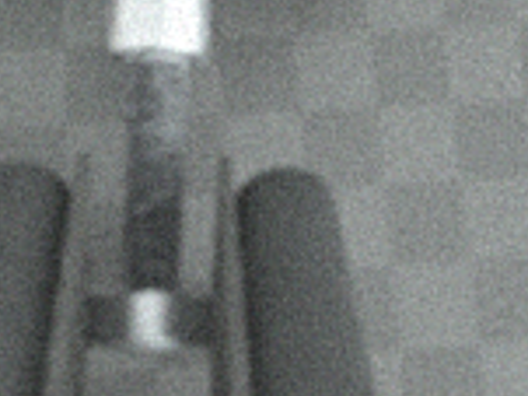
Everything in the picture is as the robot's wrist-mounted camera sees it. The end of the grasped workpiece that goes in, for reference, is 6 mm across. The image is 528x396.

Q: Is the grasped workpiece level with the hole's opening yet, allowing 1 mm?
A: yes
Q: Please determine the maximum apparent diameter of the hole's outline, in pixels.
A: 73
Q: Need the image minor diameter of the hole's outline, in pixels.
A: 14
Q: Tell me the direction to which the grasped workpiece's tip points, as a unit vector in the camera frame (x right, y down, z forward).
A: [0.01, -0.93, 0.36]
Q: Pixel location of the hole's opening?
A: (156, 60)
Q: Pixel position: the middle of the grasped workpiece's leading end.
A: (158, 60)
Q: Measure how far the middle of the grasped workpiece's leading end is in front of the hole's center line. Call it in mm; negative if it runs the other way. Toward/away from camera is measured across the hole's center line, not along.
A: 1.6
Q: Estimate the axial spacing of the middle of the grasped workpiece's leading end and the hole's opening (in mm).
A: 0.3
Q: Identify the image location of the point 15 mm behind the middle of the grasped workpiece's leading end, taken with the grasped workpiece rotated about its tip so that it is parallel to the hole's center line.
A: (153, 227)
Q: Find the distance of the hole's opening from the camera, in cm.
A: 12.7 cm
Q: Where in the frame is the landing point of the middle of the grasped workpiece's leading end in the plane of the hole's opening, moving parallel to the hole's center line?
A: (158, 57)
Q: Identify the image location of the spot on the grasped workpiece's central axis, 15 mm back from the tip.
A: (152, 226)
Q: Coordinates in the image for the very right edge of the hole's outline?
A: (193, 61)
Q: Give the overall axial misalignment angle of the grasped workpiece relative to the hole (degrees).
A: 3
